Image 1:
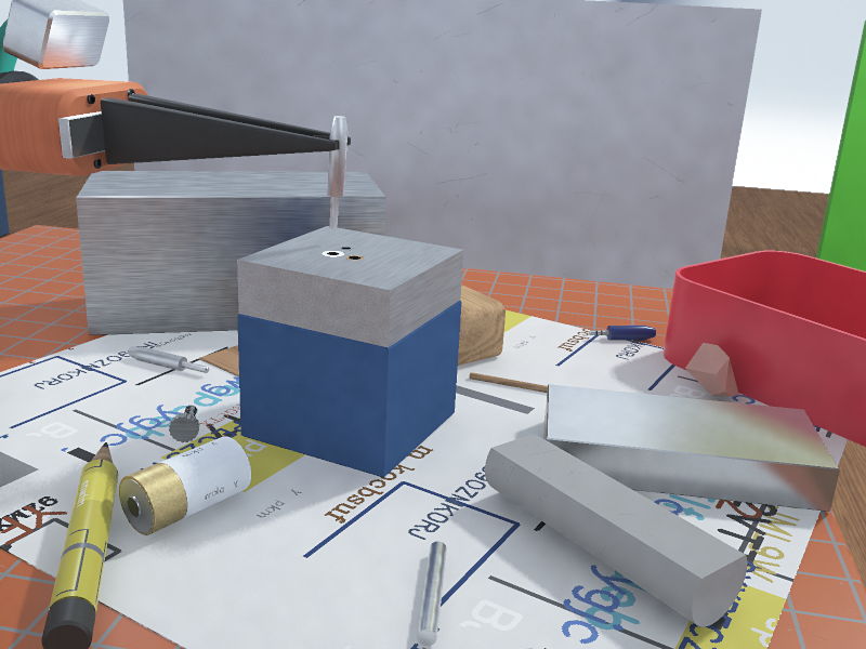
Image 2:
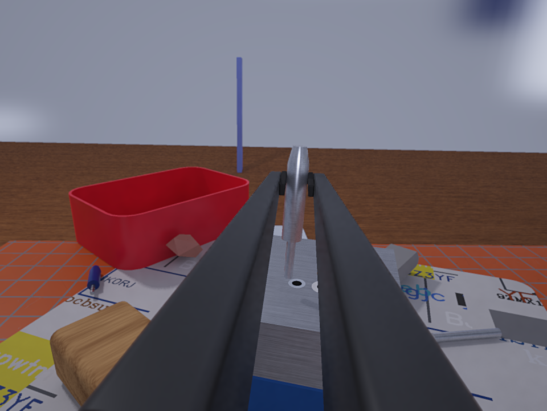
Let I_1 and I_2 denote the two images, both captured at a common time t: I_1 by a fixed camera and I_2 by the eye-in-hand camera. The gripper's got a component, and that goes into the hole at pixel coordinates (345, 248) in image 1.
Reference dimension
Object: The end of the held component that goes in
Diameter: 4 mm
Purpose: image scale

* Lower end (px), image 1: (333, 229)
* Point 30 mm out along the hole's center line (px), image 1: (346, 189)
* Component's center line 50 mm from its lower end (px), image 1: (339, 130)
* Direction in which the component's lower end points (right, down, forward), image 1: [-0.10, 0.91, 0.40]
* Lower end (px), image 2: (288, 277)
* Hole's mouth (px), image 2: (296, 283)
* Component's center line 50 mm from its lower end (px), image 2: (298, 163)
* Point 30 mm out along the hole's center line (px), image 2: (300, 223)
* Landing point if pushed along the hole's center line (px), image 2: (287, 293)
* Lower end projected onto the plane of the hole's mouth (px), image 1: (333, 244)
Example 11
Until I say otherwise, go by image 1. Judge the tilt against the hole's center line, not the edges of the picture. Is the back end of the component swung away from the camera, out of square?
No
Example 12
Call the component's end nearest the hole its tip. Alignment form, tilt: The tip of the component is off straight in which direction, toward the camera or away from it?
The tip is off straight by 4° away from the camera.
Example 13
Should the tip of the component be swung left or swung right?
It should be swung right.
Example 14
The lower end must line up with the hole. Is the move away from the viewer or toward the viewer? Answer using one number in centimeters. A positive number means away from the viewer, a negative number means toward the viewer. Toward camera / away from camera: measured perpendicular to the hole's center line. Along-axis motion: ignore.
-0.7
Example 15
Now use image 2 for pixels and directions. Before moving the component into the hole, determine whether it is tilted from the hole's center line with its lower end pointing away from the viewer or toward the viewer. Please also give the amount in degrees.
Toward, 4°
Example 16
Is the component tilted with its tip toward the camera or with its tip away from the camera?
It's tilted 4° with its tip toward the camera.
